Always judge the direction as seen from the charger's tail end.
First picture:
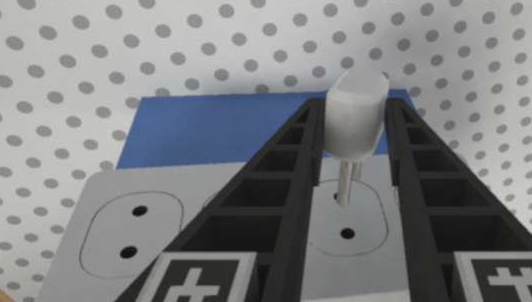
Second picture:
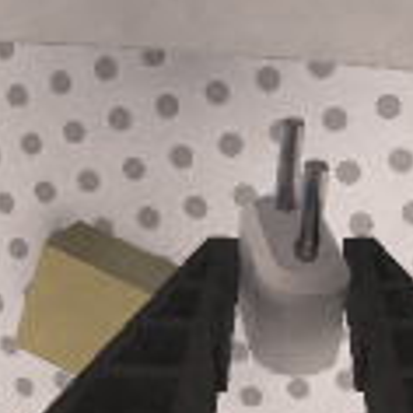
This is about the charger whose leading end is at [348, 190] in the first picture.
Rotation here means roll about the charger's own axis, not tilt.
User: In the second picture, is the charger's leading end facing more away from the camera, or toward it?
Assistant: Toward
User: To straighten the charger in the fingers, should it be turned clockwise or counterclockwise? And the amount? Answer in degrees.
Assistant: Counterclockwise, 11.7°
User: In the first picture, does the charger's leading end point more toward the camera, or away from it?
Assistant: Away
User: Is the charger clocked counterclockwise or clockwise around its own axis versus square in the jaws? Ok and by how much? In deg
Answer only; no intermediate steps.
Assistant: Clockwise, 11.7°
